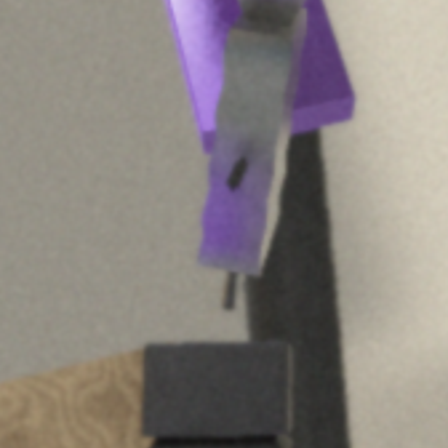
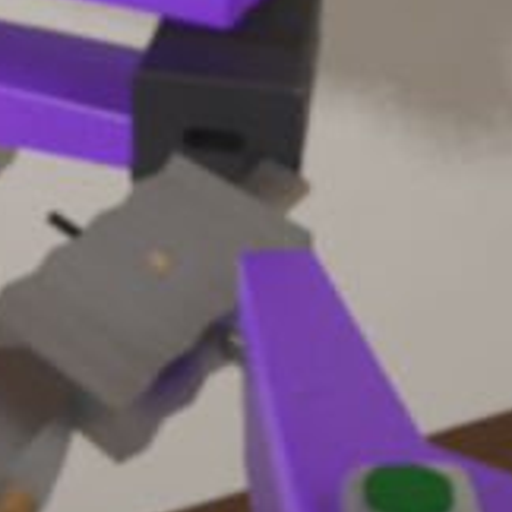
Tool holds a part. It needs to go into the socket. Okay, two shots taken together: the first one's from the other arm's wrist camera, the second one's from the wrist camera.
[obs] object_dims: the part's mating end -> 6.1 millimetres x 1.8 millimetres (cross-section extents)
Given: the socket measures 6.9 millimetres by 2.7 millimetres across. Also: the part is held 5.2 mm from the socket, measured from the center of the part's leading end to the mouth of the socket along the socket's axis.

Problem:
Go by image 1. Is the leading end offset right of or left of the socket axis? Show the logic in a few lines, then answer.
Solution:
Leading end at (231, 298), socket at (223, 343)
Gap along the axis ≈ 5.2 mm
Pushed straight in, it lands at (231, 345)
Its miss has a component of 7.7 px right
Scale that way ≈ 9.12 px/mm
Offset = 7.7 / 9.12 = 0.8 mm
Final answer: Right

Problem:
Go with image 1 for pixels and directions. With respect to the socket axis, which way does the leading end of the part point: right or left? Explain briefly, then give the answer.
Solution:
Leading end at (231, 298)
30 mm back along its center line: (266, 48)
If it were straight, that would be at (232, 50)
The difference has a component of 31.3 px right
At about 8.72 px/mm, that's 31.3 / 8.72 = 3.6 mm
Its back end leans asin(3.6 / 30) = 7° that way, so its leading end points left
Final answer: Left

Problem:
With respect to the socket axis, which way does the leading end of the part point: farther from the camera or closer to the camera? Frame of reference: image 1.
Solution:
Farther

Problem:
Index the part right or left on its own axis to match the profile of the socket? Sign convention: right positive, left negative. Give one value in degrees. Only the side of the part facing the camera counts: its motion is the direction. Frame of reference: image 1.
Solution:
3

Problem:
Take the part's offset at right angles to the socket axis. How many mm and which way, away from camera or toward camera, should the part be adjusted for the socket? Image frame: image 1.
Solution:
8.3 mm toward the camera.

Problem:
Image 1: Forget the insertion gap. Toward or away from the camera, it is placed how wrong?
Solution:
Too far away from the camera
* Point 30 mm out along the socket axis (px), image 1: (225, 71)
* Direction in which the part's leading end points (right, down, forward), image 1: [-0.15, 0.95, 0.29]
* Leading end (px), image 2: (288, 176)
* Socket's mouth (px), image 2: (214, 140)
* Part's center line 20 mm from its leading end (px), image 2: (156, 291)
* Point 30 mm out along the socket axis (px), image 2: (162, 317)
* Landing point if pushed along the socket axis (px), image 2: (292, 150)
